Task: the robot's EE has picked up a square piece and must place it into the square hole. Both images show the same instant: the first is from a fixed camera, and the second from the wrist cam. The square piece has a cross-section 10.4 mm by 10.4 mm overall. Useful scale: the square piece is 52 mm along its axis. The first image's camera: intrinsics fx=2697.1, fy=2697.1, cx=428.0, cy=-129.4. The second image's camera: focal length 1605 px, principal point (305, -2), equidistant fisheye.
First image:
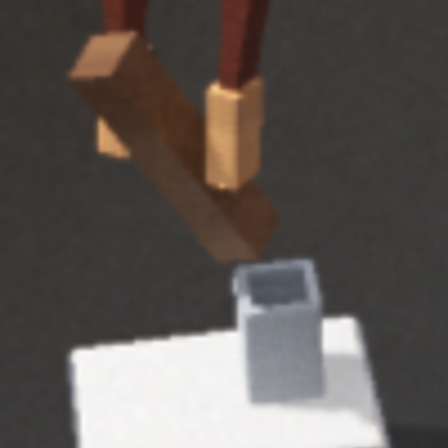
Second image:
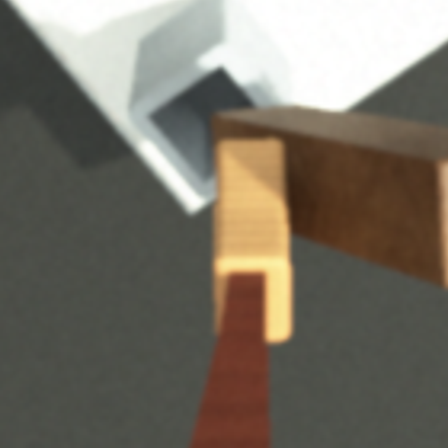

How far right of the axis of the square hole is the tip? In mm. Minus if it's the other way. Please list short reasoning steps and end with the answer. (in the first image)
Tip at (249, 239), square hole at (277, 286)
Gap along the axis ≈ 9.9 mm
Pushed straight in, it lands at (252, 282)
Its miss has a component of 25.2 px left
Scale that way ≈ 5.3 px/mm
Offset = 25.2 / 5.3 = 4.8 mm
Final answer: -4.8
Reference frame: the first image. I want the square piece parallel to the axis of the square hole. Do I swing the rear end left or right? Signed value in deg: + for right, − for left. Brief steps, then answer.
Tip at (249, 239)
50 mm back along its center line: (106, 61)
If it were straight, that would be at (237, 13)
The difference has a component of 133.5 px left
At about 5.63 px/mm, that's 133.5 / 5.63 = 23.7 mm
Its rear end leans asin(23.7 / 50) = 28° that way, so its tip points right
Final answer: 28
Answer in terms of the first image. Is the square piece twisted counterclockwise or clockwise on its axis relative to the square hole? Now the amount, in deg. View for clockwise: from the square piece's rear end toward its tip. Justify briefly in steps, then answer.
Across its tip, its midline runs from (238, 261) to (260, 218)
Matched to the square hole, that would run from (253, 257) to (246, 222)
So it's rolled about 36° clockwise
Final answer: clockwise, 36°
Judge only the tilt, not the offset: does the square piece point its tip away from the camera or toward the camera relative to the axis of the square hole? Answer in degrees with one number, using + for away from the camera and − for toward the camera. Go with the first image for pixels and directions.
5
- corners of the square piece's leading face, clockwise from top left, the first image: (239, 219), (282, 217), (260, 261), (217, 262)
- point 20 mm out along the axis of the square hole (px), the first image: (273, 200)
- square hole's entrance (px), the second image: (212, 124)
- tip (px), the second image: (257, 154)
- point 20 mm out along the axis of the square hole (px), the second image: (210, 204)
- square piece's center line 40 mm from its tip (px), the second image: (430, 198)
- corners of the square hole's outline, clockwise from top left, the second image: (145, 115), (222, 63), (279, 133), (203, 184)
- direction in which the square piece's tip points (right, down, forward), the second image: [-0.41, -0.01, 0.91]
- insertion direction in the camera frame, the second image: [-0.04, -0.34, 0.94]
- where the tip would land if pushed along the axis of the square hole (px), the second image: (256, 117)
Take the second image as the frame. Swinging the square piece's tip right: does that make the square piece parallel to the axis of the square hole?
yes
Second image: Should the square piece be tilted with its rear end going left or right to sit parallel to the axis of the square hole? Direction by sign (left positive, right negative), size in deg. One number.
21
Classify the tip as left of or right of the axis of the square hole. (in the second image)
right
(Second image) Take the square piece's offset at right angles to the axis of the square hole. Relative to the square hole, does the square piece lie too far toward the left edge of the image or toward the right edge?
It lies too far toward the right edge.
